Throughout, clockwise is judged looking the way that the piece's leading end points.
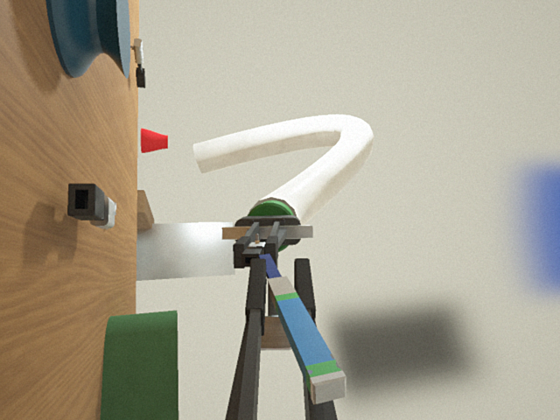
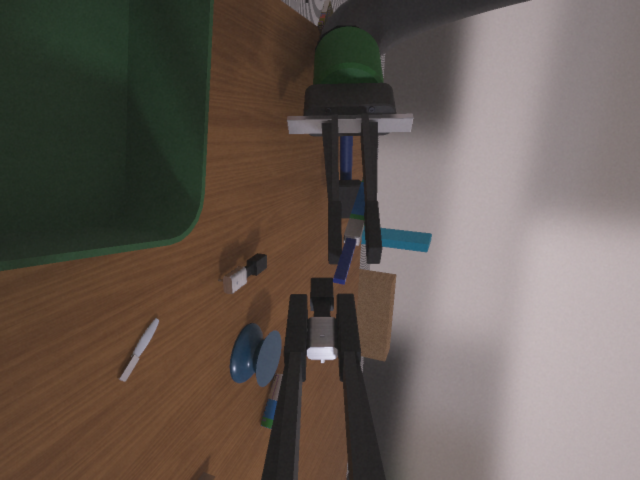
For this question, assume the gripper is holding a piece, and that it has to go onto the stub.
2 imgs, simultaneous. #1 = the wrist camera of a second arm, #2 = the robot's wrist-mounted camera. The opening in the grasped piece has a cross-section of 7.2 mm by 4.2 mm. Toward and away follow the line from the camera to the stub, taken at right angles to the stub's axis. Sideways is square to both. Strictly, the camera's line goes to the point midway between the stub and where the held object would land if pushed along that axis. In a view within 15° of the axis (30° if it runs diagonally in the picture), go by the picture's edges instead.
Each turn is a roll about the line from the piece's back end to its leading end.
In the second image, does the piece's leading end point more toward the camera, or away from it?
Away
